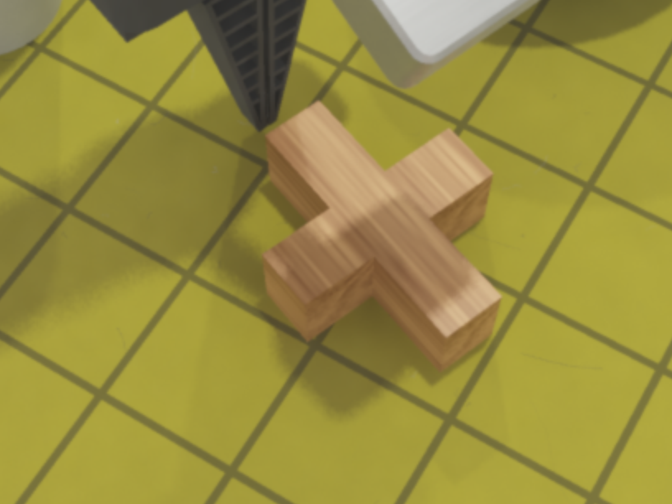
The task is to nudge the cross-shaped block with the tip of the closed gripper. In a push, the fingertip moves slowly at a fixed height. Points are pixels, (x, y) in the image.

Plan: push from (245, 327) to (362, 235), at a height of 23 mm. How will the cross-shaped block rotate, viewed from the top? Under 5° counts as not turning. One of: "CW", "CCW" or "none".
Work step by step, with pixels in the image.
In the image, it goes mostly right.
The center of mass is at (378, 234). Projected to the push's height, it's at (379, 222).
The push's line passes through the center of mass.
Pushing right, through the center of mass, slides it with almost no turn.
Answer: none
